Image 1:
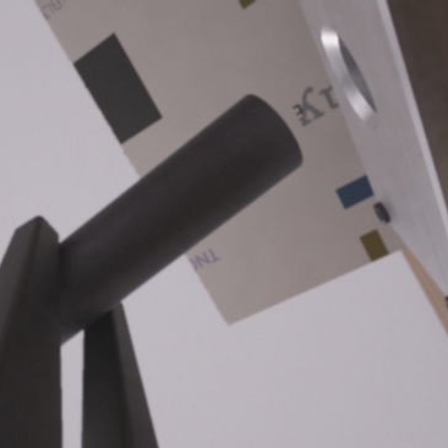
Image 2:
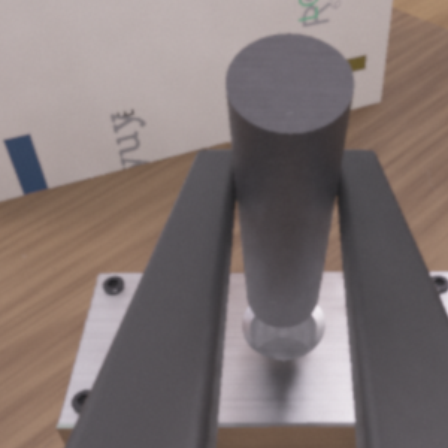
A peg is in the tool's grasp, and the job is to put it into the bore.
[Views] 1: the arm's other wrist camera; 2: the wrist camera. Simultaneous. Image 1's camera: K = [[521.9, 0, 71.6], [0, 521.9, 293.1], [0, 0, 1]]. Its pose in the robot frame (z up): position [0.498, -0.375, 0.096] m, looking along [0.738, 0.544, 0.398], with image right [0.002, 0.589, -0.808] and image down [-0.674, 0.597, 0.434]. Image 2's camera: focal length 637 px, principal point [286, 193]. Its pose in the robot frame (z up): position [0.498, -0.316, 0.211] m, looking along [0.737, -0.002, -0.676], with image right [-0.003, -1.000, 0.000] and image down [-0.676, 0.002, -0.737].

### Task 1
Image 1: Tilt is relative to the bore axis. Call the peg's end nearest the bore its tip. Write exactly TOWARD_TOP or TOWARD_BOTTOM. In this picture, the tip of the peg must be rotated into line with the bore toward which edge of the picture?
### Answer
TOWARD_BOTTOM

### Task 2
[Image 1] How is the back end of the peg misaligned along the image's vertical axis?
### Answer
Tilted down

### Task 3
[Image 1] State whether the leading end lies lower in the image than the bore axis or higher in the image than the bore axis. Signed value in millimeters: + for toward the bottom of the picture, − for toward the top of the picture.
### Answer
+1

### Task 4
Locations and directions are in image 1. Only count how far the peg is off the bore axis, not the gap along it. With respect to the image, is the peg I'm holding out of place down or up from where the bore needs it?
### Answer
down

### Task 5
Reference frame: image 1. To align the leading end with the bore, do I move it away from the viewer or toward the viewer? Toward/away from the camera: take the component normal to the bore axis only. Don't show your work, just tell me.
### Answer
Away

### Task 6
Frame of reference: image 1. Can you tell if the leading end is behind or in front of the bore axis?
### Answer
In front

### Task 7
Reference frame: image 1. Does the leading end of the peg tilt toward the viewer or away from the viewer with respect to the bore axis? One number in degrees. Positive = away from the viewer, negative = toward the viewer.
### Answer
+15

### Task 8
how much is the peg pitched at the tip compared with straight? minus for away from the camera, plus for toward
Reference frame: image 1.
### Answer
-15°

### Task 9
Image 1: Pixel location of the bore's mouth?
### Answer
[349, 78]

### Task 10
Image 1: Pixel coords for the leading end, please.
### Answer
[272, 131]

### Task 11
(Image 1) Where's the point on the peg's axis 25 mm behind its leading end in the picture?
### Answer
[167, 212]

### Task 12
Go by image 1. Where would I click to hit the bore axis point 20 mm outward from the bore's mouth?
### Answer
[247, 138]

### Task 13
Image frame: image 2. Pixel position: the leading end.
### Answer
[282, 292]

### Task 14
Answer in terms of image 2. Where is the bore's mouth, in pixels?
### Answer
[283, 324]

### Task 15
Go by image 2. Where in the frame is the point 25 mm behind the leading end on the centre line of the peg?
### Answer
[284, 247]

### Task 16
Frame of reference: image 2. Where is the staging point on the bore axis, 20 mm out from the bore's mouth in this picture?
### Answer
[283, 273]

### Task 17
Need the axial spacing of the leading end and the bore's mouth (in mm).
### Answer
16

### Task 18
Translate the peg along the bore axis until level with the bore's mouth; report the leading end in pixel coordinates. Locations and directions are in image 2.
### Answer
[283, 331]

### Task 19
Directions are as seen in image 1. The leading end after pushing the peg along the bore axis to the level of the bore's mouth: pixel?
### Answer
[354, 83]
